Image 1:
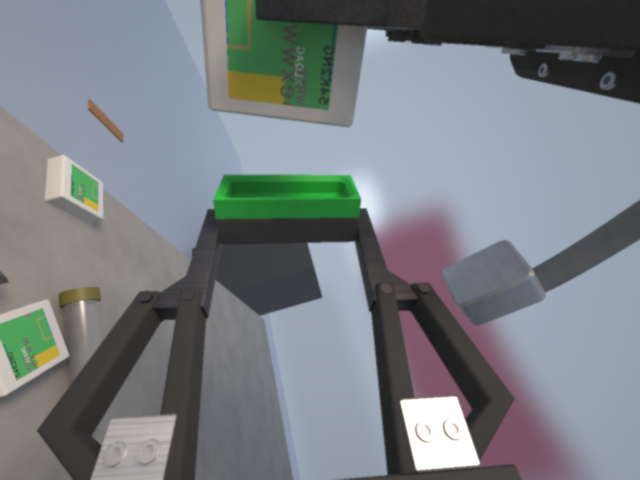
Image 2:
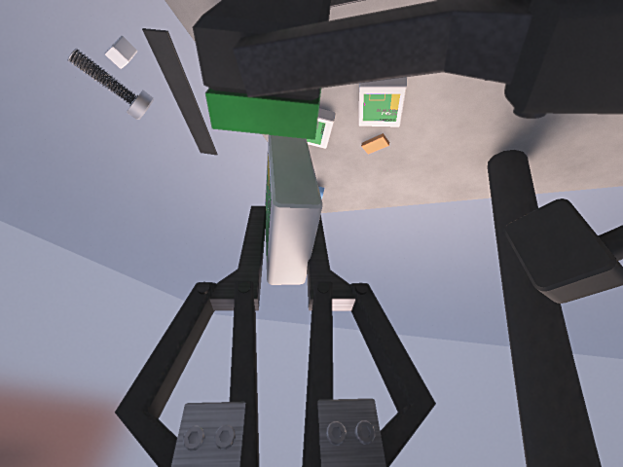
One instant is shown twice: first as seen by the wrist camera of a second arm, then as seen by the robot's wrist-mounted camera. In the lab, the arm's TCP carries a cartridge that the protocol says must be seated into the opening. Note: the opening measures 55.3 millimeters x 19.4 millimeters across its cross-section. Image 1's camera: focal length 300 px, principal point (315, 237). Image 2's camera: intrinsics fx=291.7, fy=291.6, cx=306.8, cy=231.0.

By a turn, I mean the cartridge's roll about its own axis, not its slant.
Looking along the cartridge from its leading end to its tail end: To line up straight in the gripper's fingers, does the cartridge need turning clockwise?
Yes
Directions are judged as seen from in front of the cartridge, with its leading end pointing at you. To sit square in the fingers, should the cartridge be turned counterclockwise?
No
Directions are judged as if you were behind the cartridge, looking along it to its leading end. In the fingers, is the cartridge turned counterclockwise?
No
